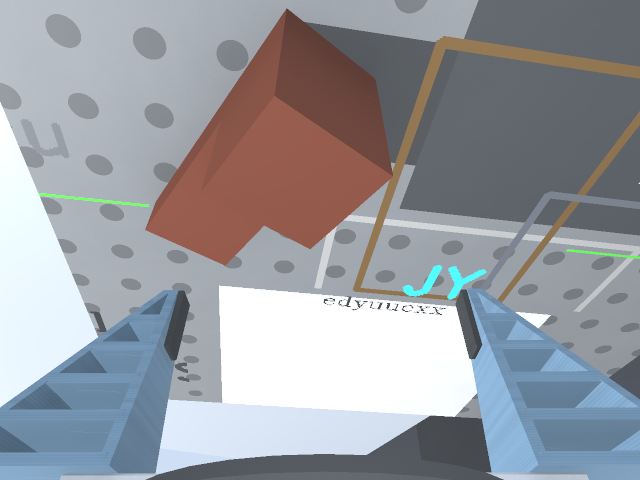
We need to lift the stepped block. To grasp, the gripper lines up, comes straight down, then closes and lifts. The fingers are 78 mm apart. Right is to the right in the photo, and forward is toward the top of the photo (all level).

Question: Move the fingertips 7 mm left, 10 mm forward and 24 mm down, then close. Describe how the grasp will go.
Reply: It slips out as the fingers close.

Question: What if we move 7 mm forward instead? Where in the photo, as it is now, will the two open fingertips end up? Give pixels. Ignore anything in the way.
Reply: [182, 282] and [463, 281]

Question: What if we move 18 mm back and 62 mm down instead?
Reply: [227, 200] and [416, 199]

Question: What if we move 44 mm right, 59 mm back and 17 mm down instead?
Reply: [334, 347] and [524, 346]

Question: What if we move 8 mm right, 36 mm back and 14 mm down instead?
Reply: [239, 322] and [449, 322]
